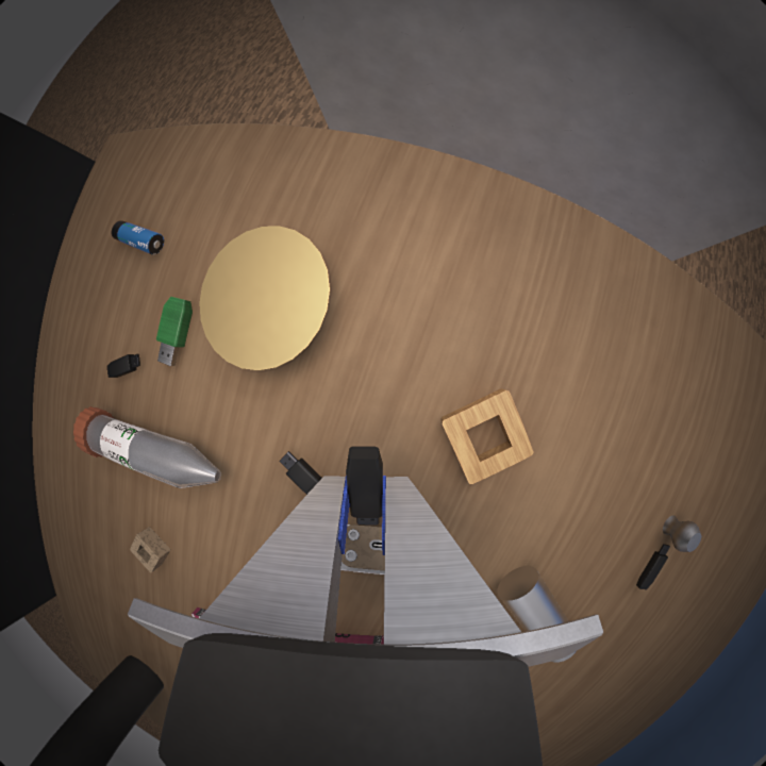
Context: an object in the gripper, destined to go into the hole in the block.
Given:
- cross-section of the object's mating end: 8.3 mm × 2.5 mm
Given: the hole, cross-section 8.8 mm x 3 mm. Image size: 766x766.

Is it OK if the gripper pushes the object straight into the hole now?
Not yet. Tilt the object's rear end 3° to the left and 25° toward the bottom of the picture, pivoting on its tip. Roll it 5° clockwise, as seen from its rear end. Move the object 1.1 mm to the right and 0.6 mm toward the bottom of the picture. Then slide it straight in.
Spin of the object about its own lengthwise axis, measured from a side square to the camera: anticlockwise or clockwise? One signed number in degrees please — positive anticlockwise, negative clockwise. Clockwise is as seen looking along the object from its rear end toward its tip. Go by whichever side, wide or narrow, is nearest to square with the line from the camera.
-6
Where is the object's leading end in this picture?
(367, 522)
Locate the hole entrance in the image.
(380, 545)
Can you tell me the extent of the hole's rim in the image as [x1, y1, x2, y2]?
[371, 542, 389, 548]
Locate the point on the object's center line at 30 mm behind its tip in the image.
(364, 462)
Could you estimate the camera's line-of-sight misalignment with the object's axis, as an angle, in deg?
38°
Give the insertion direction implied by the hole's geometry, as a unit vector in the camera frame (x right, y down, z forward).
[0.06, 0.60, 0.80]
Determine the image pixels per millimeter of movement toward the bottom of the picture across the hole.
1.9
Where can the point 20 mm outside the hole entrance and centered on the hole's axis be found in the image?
(377, 538)
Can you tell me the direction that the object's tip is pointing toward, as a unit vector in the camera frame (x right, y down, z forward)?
[0.01, 0.88, 0.47]
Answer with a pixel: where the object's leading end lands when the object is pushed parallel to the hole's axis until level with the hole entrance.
(378, 544)
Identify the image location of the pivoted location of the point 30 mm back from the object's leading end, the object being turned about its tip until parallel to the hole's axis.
(356, 498)
